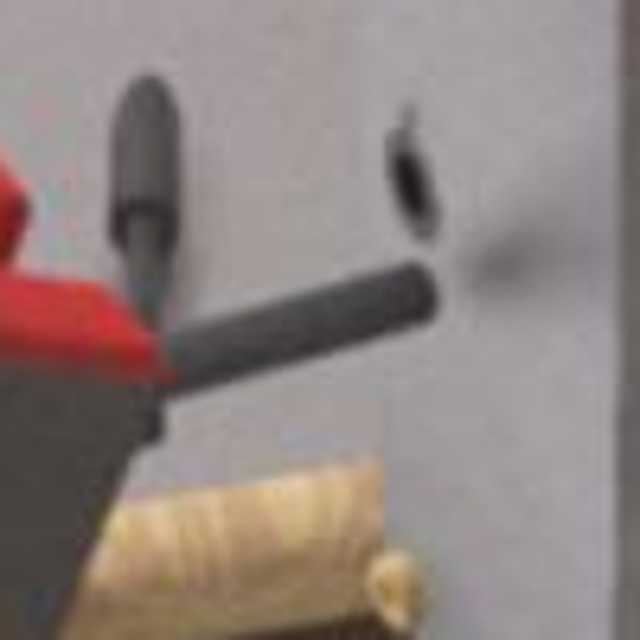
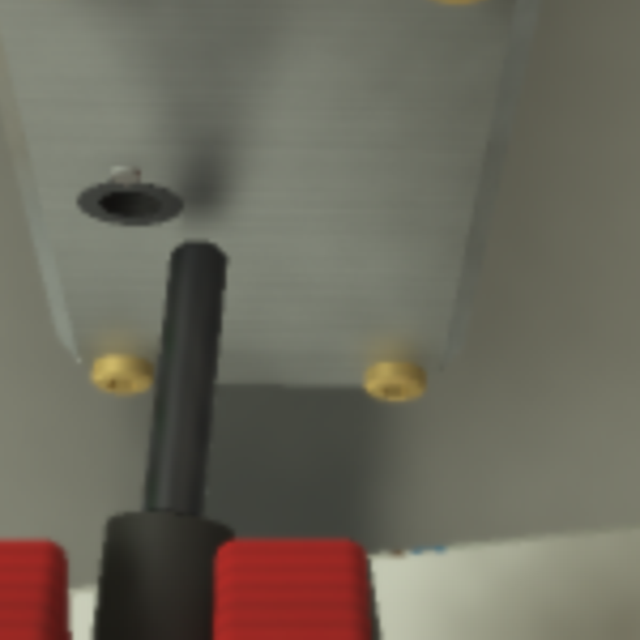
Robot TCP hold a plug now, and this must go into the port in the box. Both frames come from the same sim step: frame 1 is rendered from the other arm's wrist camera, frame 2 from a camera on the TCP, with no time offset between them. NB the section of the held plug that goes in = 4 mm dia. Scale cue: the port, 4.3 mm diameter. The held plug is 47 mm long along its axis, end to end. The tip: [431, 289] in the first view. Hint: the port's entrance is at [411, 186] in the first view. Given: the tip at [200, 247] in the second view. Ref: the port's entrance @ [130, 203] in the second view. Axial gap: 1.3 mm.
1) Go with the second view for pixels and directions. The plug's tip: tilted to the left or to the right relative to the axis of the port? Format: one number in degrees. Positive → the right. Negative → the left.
3

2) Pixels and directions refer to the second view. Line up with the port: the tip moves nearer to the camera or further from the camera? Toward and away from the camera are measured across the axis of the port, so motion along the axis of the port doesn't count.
nearer

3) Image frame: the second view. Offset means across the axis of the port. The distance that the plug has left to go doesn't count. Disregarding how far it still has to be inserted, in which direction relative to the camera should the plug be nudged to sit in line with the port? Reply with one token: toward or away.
toward

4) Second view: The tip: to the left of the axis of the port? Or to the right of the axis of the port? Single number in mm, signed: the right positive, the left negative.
5.0

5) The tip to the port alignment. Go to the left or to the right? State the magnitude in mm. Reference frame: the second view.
left, 5.0 mm

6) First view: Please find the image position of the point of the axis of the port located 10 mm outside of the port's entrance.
[256, 233]

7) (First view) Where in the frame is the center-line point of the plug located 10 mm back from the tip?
[271, 337]

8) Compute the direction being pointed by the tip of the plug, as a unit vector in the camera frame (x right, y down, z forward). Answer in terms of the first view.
[0.94, -0.27, 0.21]

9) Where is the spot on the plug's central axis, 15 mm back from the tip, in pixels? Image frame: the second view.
[175, 478]

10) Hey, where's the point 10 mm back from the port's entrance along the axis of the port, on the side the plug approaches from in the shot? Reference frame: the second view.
[118, 352]

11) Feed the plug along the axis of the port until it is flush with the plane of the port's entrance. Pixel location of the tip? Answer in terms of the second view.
[201, 229]

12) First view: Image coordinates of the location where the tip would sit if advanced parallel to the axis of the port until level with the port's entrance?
[451, 283]

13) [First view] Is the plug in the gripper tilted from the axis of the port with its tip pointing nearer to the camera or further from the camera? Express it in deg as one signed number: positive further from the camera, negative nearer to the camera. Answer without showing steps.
-3

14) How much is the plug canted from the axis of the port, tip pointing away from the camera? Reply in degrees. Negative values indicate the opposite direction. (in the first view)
-3

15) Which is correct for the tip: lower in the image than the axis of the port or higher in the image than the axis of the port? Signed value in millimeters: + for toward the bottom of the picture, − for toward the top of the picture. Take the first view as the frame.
6.0

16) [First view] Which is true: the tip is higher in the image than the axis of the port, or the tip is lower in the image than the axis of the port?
lower
